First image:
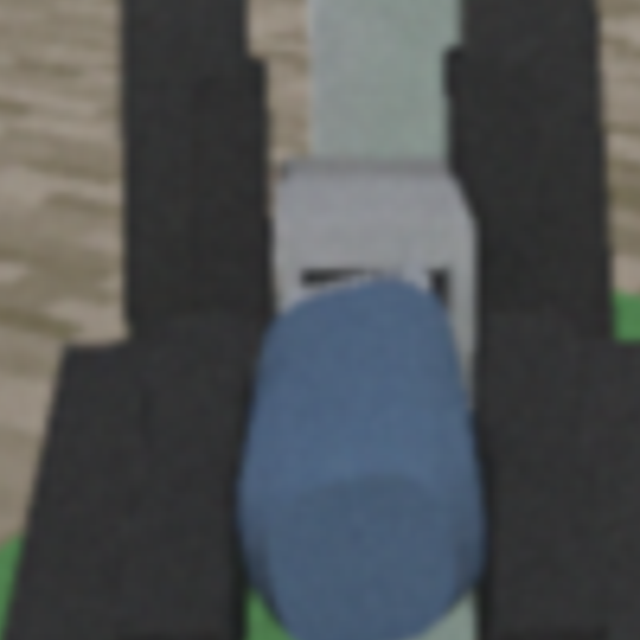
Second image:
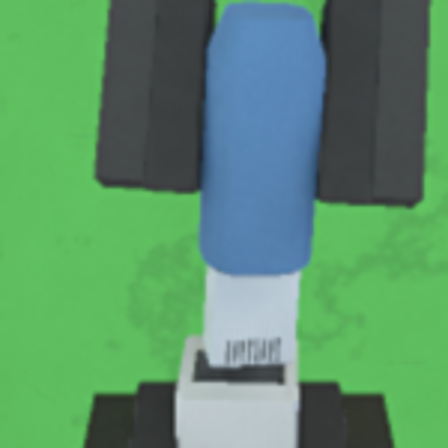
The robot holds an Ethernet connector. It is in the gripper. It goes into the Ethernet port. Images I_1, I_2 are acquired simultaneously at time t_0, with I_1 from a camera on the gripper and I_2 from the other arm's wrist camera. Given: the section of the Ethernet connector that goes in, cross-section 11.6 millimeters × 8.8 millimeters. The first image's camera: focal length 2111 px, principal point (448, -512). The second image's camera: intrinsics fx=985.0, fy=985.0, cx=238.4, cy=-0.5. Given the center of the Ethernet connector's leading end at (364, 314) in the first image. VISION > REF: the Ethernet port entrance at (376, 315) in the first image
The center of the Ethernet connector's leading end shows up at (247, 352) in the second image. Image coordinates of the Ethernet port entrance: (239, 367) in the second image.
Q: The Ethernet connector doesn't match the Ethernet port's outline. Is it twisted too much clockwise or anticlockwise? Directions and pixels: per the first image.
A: anticlockwise
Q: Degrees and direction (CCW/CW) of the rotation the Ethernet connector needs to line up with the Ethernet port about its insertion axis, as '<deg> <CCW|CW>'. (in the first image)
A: 12.8 CW
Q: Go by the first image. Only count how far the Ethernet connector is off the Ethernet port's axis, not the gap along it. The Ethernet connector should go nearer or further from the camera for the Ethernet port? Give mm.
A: Further, 1.2 mm.
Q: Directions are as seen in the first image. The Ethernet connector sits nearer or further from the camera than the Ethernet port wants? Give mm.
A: Nearer, 1.2 mm.
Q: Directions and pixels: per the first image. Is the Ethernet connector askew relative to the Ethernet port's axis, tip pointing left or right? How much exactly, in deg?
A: 2.9° right
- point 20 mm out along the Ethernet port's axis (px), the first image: (390, 395)
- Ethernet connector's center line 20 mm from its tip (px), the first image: (363, 397)
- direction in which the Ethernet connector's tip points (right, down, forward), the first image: [-0.04, 0.08, 1.00]
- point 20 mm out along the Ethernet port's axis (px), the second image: (239, 236)
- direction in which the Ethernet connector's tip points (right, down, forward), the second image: [-0.05, 0.98, 0.21]
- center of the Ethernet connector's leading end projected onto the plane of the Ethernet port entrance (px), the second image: (247, 371)
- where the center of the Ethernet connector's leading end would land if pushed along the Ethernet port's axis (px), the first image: (362, 304)
